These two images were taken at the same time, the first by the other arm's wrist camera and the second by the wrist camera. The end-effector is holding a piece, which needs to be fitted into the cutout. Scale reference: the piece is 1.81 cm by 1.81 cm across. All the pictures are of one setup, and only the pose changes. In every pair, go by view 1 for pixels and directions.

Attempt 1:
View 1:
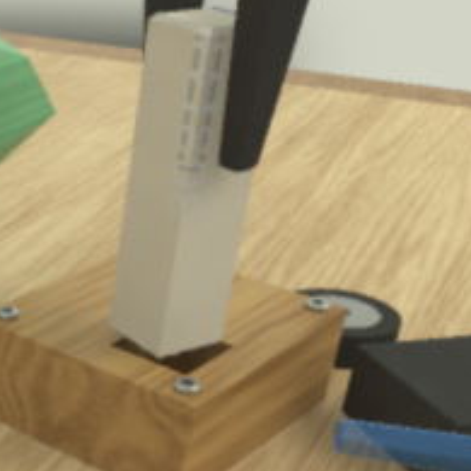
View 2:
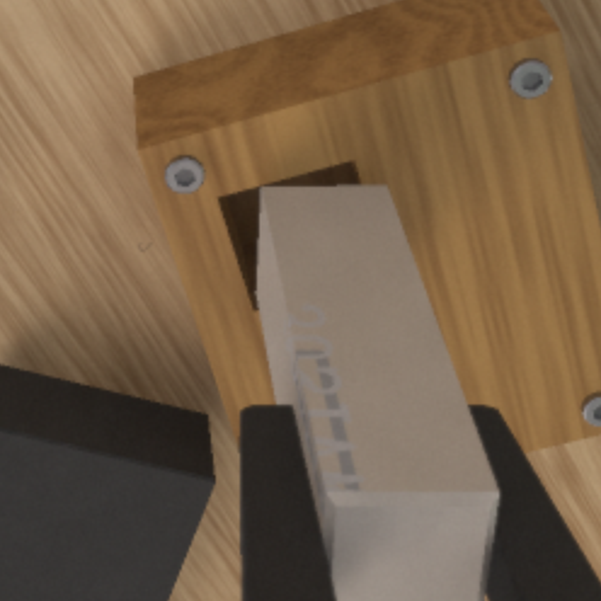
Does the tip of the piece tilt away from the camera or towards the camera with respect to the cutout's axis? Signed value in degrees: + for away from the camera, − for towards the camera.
0
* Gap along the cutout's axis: 1.4 mm

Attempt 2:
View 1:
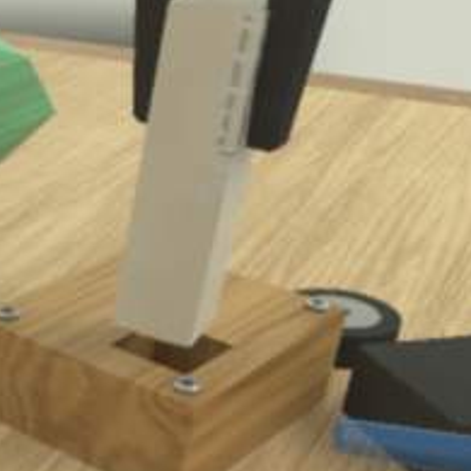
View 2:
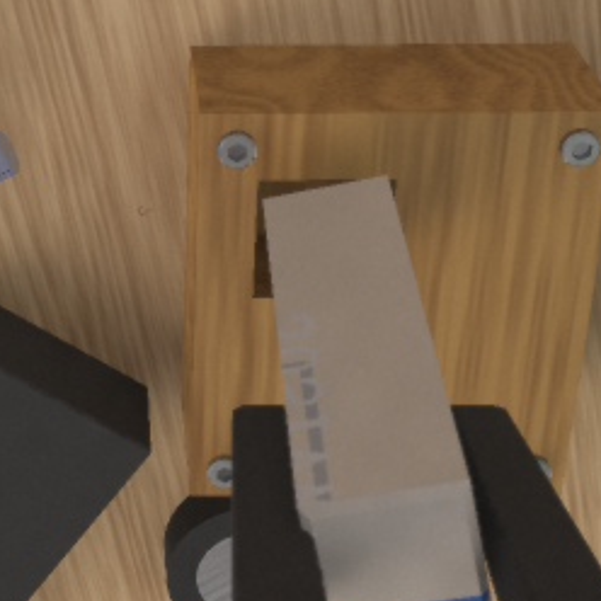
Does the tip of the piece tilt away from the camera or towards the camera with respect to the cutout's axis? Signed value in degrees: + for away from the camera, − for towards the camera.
1
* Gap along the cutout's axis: 6.9 mm

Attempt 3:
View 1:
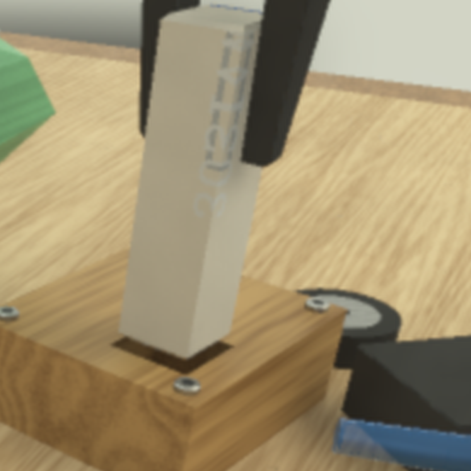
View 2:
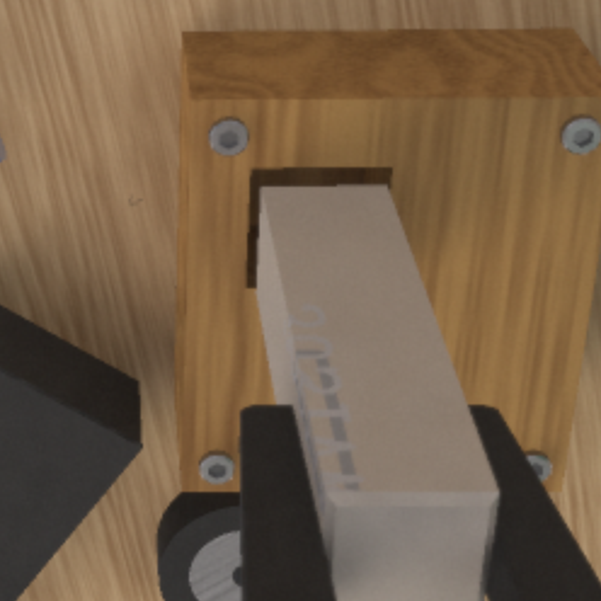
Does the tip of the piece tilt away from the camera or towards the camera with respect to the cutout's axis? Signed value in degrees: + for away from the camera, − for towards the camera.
0
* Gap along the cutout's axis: 2.3 mm

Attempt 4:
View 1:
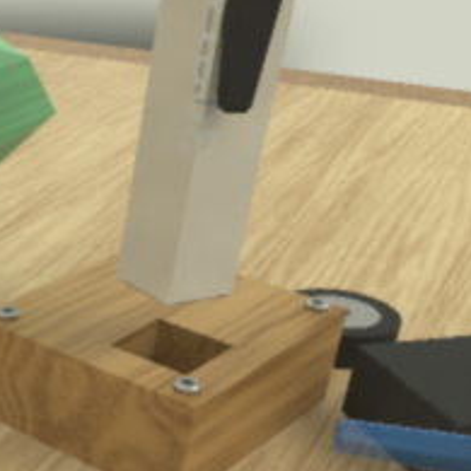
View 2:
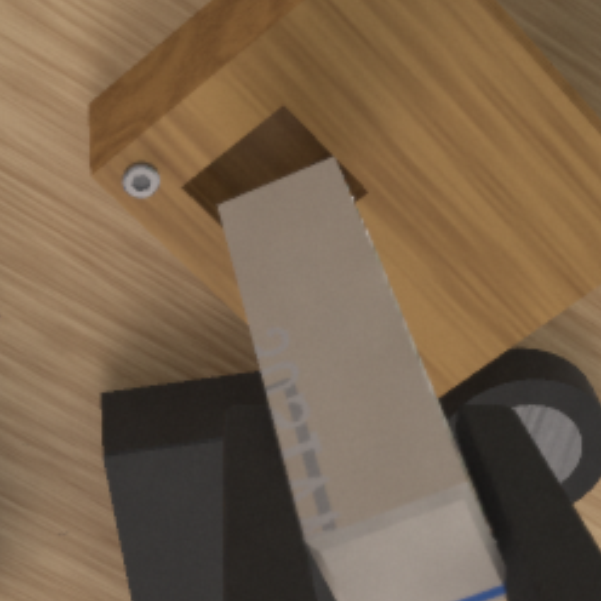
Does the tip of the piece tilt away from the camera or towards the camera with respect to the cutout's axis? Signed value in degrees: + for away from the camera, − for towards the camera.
-3
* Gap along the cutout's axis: 13.6 mm
